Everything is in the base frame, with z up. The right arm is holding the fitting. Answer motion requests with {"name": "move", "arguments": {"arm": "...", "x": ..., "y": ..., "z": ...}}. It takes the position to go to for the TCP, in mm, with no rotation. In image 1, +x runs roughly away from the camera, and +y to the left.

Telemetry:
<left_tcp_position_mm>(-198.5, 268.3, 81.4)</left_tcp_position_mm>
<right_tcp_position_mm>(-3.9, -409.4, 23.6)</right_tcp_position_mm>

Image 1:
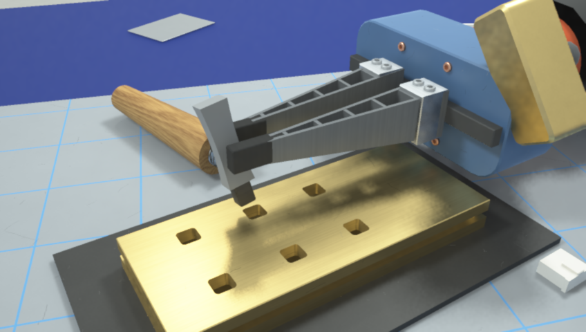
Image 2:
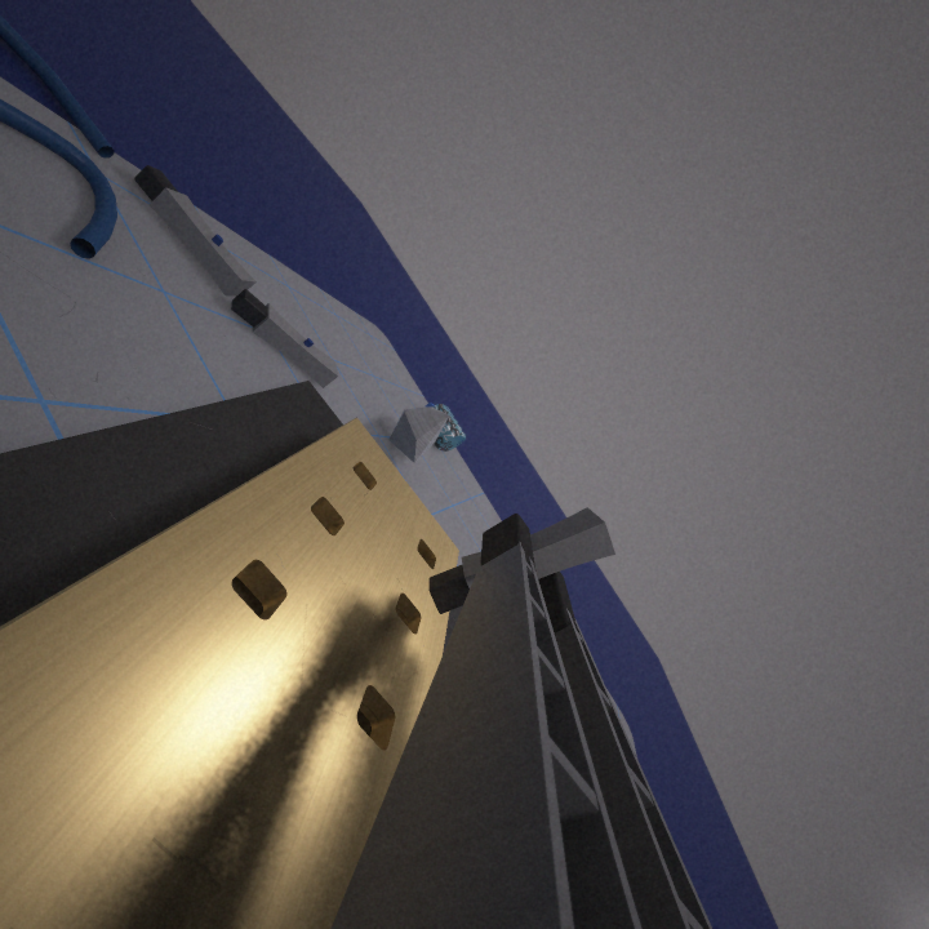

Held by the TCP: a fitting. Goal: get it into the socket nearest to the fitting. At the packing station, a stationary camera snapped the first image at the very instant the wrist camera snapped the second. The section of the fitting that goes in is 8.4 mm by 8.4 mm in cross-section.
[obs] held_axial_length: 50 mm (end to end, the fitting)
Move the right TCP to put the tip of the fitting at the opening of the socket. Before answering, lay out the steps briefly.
Now at (-3.9, -409.4, 23.6)
Move by (0.8, -4.1, -7.2)
x: -3.9 + 0.8 = -3.1
y: -409.4 - 4.1 = -413.5
z: 23.6 - 7.2 = 16.4
So: {"name": "move", "arguments": {"arm": "right", "x": -3.1, "y": -413.5, "z": 16.4}}
